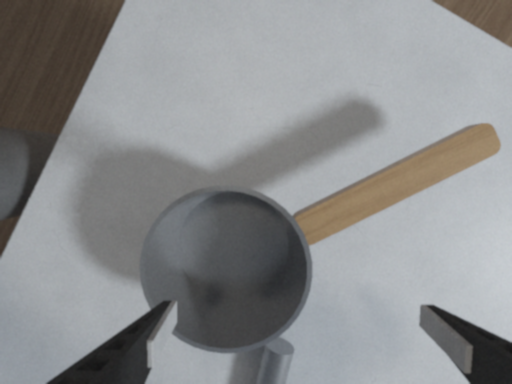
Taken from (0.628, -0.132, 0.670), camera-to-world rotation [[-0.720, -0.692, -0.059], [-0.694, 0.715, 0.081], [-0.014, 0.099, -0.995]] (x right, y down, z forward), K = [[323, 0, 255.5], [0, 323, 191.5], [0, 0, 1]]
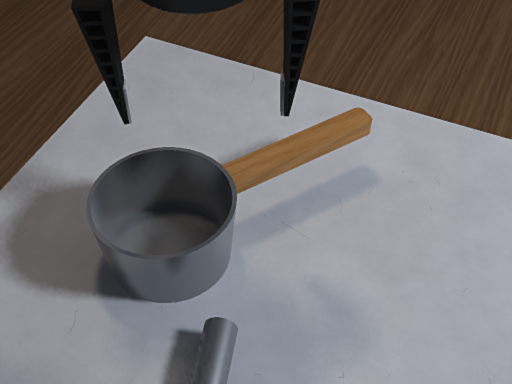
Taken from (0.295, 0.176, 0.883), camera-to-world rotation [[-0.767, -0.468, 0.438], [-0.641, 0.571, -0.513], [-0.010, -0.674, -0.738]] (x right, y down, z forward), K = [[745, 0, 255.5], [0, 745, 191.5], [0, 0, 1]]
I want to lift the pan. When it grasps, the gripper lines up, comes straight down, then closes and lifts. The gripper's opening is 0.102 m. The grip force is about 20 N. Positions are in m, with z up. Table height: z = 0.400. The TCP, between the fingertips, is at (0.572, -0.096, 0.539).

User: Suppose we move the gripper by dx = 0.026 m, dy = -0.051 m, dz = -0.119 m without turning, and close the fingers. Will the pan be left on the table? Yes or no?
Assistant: Yes

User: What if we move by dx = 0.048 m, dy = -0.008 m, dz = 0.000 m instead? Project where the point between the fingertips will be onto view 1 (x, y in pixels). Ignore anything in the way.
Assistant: (227, 221)

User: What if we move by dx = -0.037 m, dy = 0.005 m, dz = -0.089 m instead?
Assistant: (315, 293)

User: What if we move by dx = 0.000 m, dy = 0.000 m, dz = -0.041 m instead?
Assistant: (289, 277)

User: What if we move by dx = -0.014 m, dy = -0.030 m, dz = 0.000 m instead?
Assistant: (372, 287)

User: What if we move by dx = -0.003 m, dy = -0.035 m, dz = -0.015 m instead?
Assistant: (352, 249)

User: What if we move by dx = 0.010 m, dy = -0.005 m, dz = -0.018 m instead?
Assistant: (286, 274)

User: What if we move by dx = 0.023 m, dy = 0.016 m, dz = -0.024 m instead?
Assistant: (235, 280)
